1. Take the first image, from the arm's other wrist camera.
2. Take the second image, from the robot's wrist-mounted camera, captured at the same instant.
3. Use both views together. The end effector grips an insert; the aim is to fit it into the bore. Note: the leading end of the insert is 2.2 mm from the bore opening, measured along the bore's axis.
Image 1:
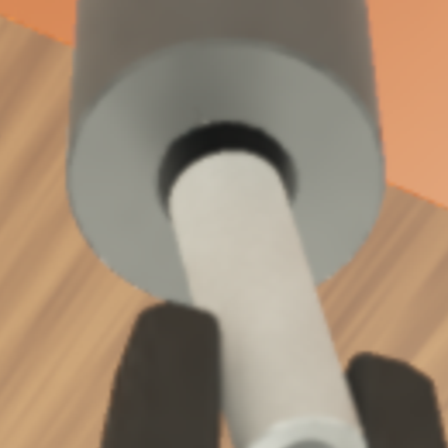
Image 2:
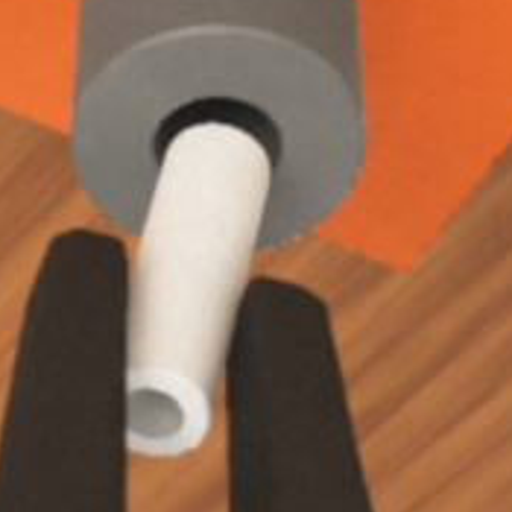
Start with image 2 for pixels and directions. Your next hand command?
Tilt the insert's back end 9° right and 4° away from the camera, pivoting on its tip. Then guide it straight in.
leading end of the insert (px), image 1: (226, 200)
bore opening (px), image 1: (226, 182)
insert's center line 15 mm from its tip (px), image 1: (267, 339)
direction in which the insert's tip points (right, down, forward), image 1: [-0.18, -0.66, 0.73]
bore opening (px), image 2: (217, 148)
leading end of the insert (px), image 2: (217, 168)
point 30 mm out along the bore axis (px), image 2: (217, 444)
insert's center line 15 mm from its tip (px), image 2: (183, 296)
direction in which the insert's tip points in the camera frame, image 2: [0.17, -0.65, 0.74]
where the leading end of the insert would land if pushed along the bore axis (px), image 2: (217, 148)
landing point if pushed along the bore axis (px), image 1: (226, 182)

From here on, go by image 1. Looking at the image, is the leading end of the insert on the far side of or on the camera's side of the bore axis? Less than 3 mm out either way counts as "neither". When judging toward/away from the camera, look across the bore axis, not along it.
neither
